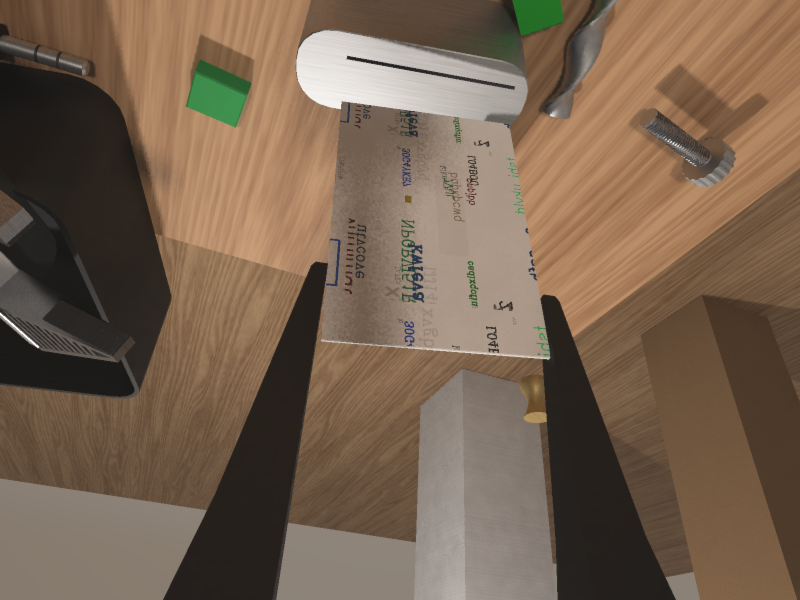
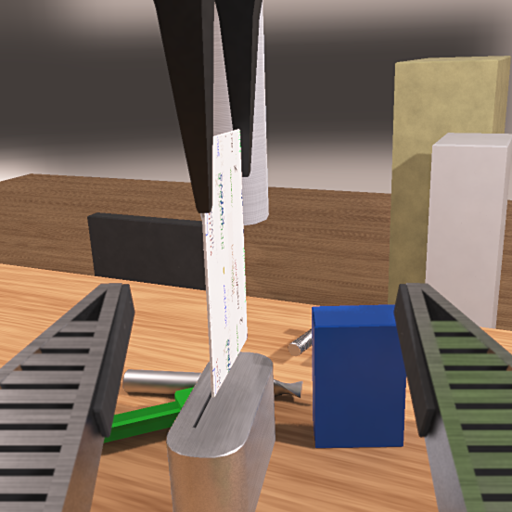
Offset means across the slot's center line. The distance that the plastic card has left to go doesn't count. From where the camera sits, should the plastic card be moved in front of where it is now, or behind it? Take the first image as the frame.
in front
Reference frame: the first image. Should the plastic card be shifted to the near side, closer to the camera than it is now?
Yes
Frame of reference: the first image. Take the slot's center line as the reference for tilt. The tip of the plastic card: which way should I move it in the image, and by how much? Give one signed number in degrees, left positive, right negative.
-3°
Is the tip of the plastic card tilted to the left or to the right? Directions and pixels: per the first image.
The tip is tilted to the left.
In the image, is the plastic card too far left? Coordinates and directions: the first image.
Yes
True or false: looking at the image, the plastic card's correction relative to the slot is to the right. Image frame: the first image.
True
